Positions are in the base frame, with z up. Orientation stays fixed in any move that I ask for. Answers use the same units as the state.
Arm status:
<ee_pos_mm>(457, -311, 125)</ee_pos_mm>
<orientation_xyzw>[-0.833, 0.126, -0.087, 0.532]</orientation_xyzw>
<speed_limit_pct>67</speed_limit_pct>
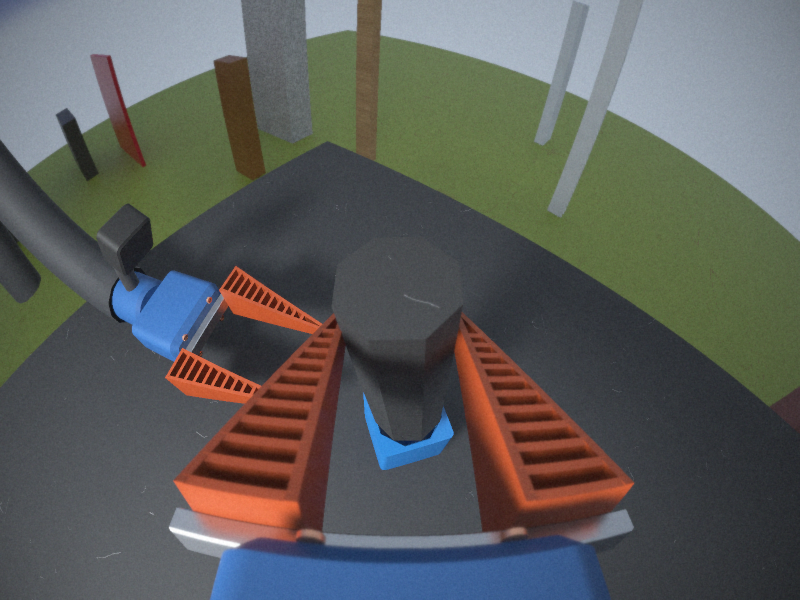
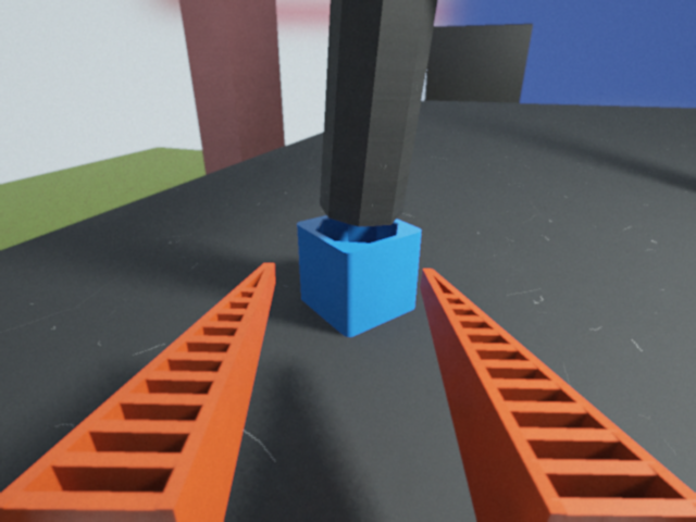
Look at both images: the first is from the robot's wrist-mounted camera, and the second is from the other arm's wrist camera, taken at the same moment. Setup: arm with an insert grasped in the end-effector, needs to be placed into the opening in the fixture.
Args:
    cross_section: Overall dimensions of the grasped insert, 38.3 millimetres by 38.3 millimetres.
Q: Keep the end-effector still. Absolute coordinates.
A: (457, -311, 125)
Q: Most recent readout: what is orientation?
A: [-0.833, 0.126, -0.087, 0.532]
